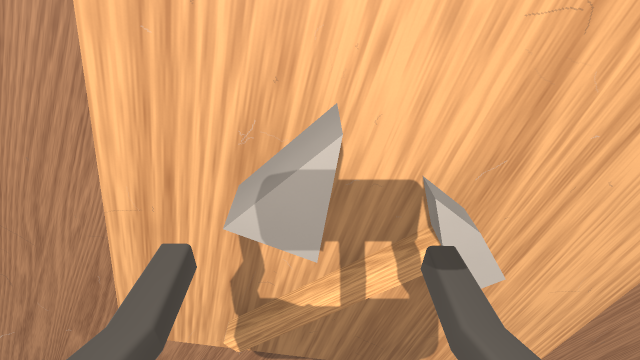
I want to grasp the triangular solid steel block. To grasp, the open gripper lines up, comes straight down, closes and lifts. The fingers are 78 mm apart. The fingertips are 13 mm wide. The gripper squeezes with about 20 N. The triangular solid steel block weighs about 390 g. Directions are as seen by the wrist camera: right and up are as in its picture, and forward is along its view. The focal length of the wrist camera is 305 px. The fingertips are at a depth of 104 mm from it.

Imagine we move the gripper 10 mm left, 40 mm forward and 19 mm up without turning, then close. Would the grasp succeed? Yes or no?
Yes

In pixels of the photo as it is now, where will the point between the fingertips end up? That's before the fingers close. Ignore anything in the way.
(291, 196)
